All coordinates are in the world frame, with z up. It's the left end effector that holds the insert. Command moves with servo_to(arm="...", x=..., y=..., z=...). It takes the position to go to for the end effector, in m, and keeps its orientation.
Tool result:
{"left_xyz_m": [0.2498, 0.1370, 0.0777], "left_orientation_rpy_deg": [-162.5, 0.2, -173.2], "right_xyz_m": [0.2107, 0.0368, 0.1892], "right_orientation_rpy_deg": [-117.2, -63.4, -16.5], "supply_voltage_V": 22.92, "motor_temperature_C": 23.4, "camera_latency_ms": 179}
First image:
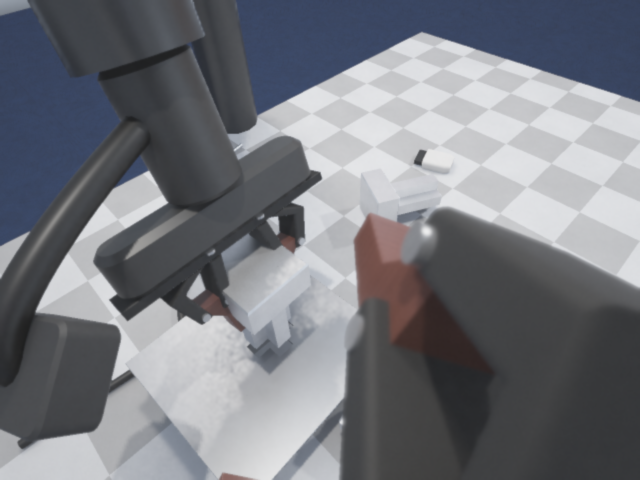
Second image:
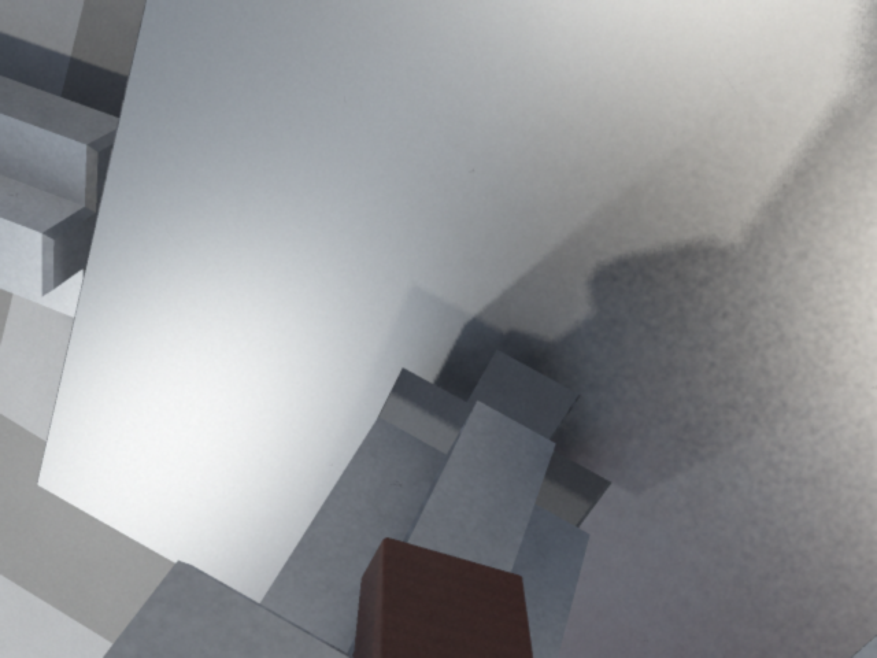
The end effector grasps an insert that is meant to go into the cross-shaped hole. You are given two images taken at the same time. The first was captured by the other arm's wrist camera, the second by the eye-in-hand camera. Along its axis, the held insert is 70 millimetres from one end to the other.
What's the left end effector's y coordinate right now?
0.1370
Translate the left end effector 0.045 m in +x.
servo_to(arm="left", x=0.2948, y=0.1370, z=0.0777)
